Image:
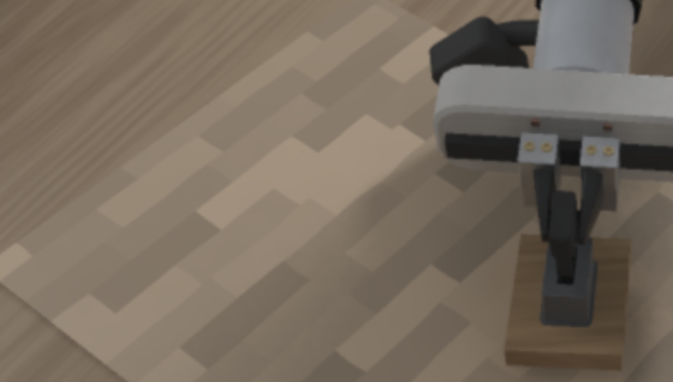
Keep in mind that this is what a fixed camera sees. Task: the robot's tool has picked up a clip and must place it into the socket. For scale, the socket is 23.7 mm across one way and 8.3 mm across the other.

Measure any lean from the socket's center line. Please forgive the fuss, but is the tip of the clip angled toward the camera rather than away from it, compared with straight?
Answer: No
